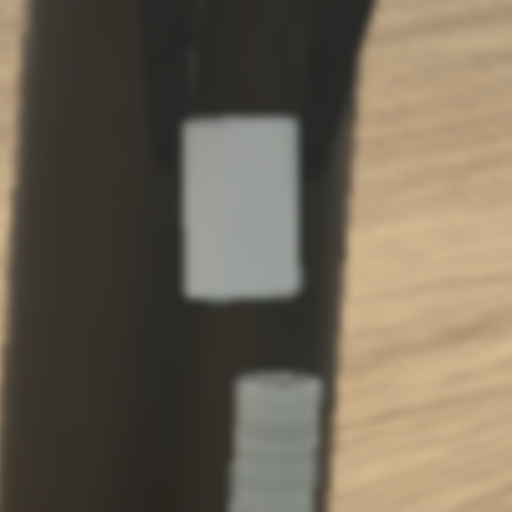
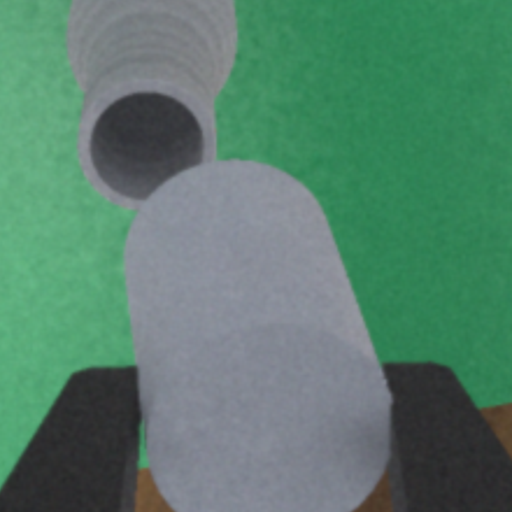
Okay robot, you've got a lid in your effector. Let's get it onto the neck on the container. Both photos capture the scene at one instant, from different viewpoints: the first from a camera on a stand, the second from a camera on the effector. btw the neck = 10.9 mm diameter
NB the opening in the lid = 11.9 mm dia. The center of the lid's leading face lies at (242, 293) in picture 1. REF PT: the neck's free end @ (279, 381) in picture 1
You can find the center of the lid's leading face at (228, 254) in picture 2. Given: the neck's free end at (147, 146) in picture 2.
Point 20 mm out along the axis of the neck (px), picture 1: (288, 235)
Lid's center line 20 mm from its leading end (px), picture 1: (240, 146)
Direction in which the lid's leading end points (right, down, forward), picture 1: [0.03, 1.00, -0.06]
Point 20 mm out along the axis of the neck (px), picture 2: (142, 246)
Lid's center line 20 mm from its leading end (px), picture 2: (264, 404)
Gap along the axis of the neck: 11.1 mm
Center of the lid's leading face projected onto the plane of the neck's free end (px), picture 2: (223, 198)
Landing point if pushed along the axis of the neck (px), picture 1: (237, 373)
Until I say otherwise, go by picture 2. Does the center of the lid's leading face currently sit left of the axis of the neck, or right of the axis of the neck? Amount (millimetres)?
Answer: Right, 5.9 mm
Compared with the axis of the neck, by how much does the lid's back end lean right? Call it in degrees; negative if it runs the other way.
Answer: 5
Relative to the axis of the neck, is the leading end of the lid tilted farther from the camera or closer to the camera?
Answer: Closer
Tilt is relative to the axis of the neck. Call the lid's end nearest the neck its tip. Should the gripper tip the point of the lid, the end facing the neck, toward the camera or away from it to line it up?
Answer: Away from it
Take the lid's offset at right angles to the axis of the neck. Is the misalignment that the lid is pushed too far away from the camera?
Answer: Yes
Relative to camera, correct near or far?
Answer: Near
